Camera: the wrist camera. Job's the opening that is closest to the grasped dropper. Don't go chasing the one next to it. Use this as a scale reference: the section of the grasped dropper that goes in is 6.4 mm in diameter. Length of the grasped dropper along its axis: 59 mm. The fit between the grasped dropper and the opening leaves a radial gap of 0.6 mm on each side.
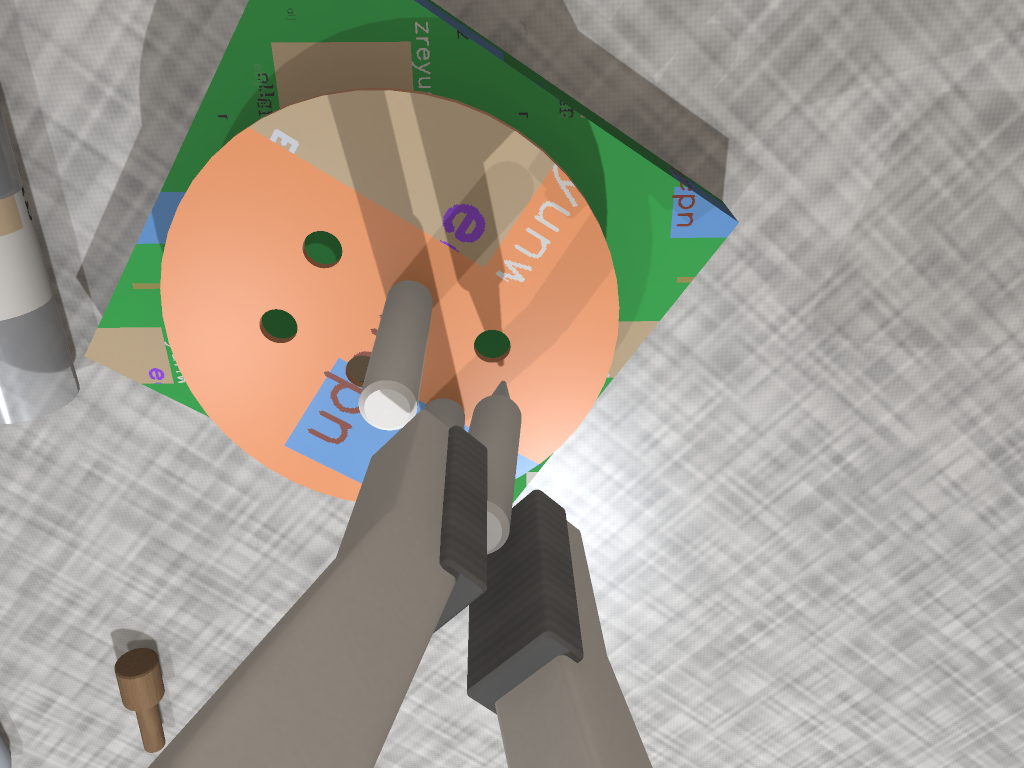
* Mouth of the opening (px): (492, 346)
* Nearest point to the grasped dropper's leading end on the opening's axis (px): (492, 353)
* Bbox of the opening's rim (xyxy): [473, 329, 510, 362]
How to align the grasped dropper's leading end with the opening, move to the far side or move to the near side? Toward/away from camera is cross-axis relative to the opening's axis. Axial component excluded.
Near side
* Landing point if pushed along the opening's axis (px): (503, 376)
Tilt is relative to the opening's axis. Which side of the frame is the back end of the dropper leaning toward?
Left
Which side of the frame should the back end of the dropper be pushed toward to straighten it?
Right
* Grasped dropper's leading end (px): (503, 383)
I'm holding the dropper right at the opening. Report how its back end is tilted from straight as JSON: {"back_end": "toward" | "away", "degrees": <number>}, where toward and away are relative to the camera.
{"back_end": "toward", "degrees": 9}
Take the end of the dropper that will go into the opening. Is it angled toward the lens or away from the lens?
Away from the lens
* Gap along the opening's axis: 3.1 mm
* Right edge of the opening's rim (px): (510, 346)
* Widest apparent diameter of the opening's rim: 37 px
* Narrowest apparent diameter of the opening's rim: 33 px
